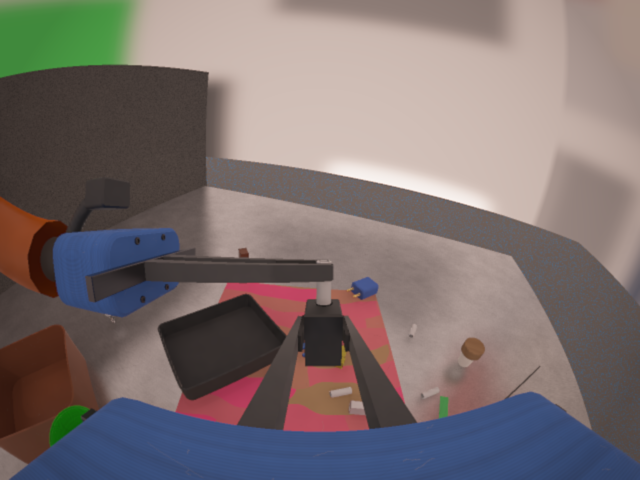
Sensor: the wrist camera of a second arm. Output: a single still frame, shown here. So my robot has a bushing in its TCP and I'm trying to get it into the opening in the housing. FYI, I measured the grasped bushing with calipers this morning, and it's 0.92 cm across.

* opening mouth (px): [323, 303]
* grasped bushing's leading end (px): [323, 302]
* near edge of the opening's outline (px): [323, 305]
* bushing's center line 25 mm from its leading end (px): [324, 264]
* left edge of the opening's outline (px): [315, 303]
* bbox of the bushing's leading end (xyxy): [316, 300, 330, 305]
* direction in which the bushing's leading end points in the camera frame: [-0.01, 1.00, 0.08]
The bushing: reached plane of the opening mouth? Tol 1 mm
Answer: yes
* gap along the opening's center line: 0.2 mm
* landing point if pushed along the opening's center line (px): [323, 303]
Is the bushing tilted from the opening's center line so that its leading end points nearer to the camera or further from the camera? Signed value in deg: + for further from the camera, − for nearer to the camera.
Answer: -1
